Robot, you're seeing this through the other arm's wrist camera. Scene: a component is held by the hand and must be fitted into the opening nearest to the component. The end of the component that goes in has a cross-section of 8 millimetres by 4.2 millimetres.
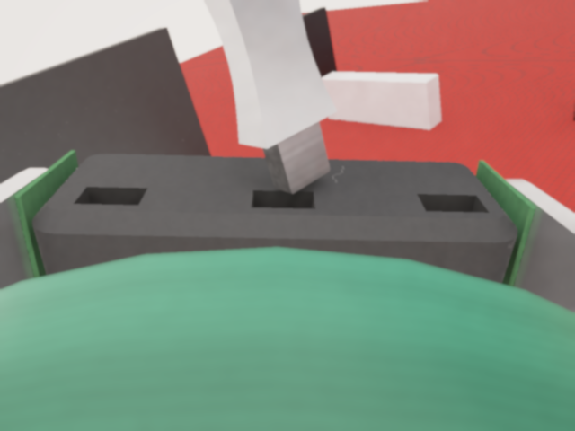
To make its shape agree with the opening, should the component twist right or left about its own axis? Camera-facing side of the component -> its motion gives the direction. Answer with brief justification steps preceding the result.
Across its tip, its midline runs from (284, 191) to (320, 169)
Matched to the opening, that would run from (278, 186) to (327, 174)
So it's rolled about 40° right
Answer: Left
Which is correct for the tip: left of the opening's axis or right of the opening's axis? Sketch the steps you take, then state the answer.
Tip at (302, 180), opening at (283, 199)
Gap along the axis ≈ 1.3 mm
Pushed straight in, it lands at (302, 187)
Its miss has a component of 18.9 px right
Scale that way ≈ 6.65 px/mm
Offset = 18.9 / 6.65 = 2.8 mm
Answer: Right
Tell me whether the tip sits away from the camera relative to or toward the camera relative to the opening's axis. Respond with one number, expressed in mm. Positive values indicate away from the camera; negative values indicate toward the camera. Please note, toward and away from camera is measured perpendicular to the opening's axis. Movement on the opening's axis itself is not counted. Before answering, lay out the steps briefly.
Tip at (302, 180), opening at (283, 199)
Gap along the axis ≈ 1.3 mm
Pushed straight in, it lands at (302, 187)
Its miss has a component of 12.5 px away from the camera
Scale that way ≈ 3.06 px/mm
Offset = 12.5 / 3.06 = 4.1 mm
Answer: +4.1
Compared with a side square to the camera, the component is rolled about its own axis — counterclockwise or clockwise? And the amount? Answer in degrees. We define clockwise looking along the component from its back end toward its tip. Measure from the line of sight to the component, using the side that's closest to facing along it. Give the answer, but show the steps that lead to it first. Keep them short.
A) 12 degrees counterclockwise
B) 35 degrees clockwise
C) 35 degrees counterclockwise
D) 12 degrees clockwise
Across its tip, its midline runs from (284, 191) to (320, 169)
Square to the camera, that would run from (278, 186) to (327, 173)
So it's rolled about 35° counterclockwise
Answer: C
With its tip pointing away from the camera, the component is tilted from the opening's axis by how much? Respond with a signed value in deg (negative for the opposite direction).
-2
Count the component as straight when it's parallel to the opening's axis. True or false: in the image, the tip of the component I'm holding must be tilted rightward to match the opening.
False
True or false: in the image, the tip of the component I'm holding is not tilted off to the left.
True
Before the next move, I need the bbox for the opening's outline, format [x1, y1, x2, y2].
[250, 190, 315, 209]
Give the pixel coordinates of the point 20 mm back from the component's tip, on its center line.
(267, 47)
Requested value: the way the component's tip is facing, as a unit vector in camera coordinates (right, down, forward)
[0.25, 0.85, 0.46]
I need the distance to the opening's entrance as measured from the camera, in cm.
7.0 cm
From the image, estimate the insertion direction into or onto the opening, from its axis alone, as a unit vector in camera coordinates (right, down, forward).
[-0.03, 0.86, 0.50]
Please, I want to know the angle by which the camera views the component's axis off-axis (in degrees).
66 degrees
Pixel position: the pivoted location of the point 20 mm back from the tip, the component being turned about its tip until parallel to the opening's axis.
(309, 43)
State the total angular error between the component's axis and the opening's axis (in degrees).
16 degrees
